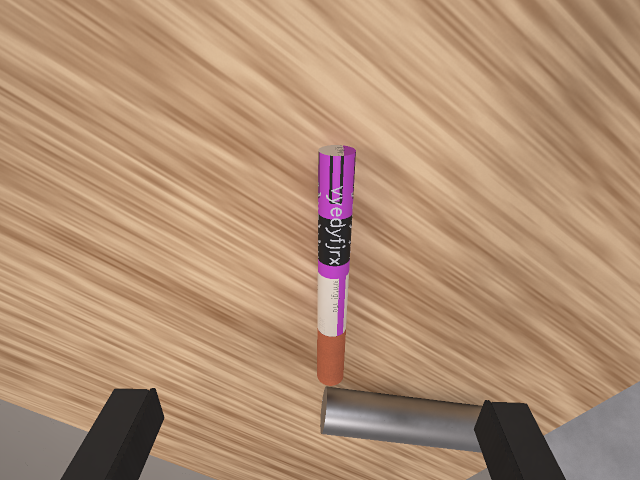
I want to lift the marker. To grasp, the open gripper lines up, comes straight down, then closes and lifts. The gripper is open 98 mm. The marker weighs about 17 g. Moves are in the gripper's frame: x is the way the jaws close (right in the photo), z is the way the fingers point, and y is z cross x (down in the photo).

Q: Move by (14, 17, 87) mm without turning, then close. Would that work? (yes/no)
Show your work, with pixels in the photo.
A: Open fingertips: (256, 279) and (440, 285)
Their height above the table: 3 mm
Way in: clear.
The fingers overlap it by 13 mm from their tips.
Width at the pads: 16 mm
Once gripped, the pads press on it head-on.
Weight: about 17 g
Center of mass: (333, 283), 2 mm horizontally from the middle of where it's gripped
The pads can hold that.
Answer: yes

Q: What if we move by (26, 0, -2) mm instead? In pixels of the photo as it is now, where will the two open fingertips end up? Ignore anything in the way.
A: (244, 411) and (568, 423)

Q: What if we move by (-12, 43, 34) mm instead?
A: (182, 396) and (401, 404)

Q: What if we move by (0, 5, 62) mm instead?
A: (216, 290) and (429, 297)
